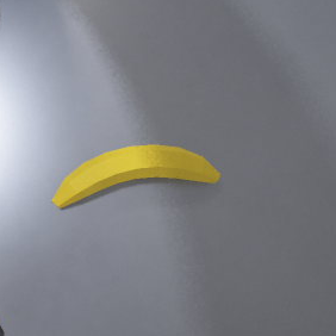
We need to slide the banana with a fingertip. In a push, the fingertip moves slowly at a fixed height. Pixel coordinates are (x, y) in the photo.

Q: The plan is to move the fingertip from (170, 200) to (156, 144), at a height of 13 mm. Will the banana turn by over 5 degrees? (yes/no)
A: yes
